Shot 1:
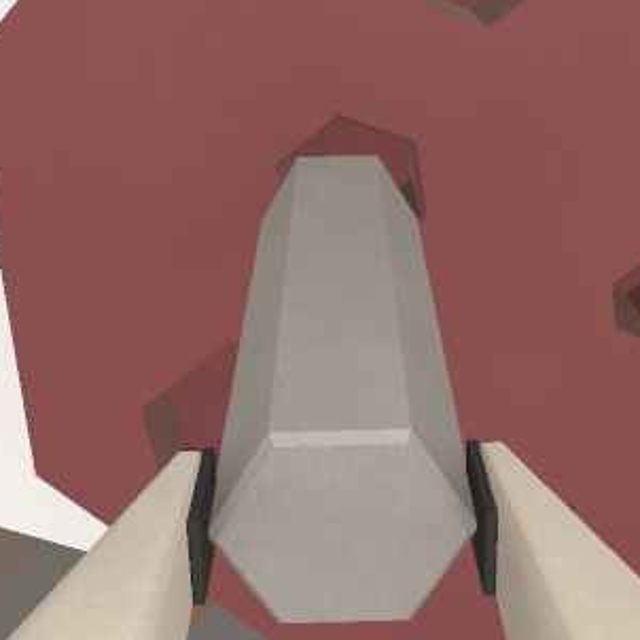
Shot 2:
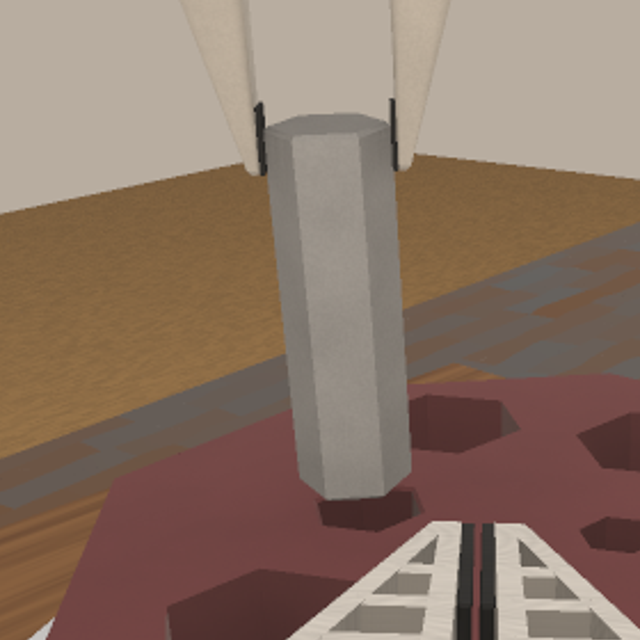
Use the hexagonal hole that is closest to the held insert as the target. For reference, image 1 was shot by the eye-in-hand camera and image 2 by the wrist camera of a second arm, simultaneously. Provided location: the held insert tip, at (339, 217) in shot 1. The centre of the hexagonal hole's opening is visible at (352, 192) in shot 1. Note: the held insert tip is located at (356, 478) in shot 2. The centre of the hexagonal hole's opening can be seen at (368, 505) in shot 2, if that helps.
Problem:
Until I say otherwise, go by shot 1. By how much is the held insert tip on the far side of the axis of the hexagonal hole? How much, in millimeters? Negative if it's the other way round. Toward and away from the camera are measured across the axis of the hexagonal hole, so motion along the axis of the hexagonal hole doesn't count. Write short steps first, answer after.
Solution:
Shot 1: leading end at (339, 217), hexagonal hole at (352, 192)
Shot 2: leading end at (356, 478), hexagonal hole at (368, 505)
Let g be the gap along the axis, d the offset away from shot 1's camera, and s the offset to the right in shot 1
s ≈ -2.7 mm
In shot 1 it looks 4.6 mm out along the axis: 0.31 g + 0.95 d + 0.02 s = 4.6
In shot 2 it looks 7.4 mm out along the axis: 0.9 g - 0.43 d = 7.4
Solving: g = 9.1 mm, d = 1.9 mm
Final answer: 1.9
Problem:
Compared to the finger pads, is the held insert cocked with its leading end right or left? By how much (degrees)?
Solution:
Right, 1 deg
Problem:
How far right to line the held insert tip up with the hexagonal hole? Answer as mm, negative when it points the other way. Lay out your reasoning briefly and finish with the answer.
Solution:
Leading end at (339, 217), hexagonal hole at (352, 192)
Gap along the axis ≈ 9.2 mm
Pushed straight in, it lands at (338, 202)
Its miss has a component of 13.7 px left
Scale that way ≈ 5.04 px/mm
Offset = 13.7 / 5.04 = 2.7 mm
Final answer: 2.7
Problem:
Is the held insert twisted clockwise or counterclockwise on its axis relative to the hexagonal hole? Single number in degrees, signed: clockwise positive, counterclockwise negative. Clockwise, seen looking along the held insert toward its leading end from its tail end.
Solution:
-22
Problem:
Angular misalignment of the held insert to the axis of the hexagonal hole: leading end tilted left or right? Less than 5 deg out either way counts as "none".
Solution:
none
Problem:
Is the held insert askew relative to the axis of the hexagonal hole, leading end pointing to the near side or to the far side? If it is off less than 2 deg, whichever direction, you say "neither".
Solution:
Near side
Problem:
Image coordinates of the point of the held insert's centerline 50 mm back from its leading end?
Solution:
(340, 347)
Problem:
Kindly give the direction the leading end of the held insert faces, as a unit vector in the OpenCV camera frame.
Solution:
[-0.02, -0.39, 0.92]
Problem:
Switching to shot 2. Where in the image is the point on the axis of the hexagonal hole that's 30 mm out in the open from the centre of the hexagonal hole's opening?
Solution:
(361, 400)
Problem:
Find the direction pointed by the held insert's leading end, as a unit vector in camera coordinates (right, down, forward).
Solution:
[0.03, 0.89, 0.46]
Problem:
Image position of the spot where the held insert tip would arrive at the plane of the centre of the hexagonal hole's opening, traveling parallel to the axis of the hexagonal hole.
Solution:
(358, 509)
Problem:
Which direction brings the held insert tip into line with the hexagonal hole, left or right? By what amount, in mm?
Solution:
Right, 2.7 mm
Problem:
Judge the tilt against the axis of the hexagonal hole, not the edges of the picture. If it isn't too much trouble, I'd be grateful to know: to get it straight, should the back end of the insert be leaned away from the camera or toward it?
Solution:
Away
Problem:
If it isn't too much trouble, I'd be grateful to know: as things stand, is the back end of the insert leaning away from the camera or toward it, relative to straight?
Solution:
Toward
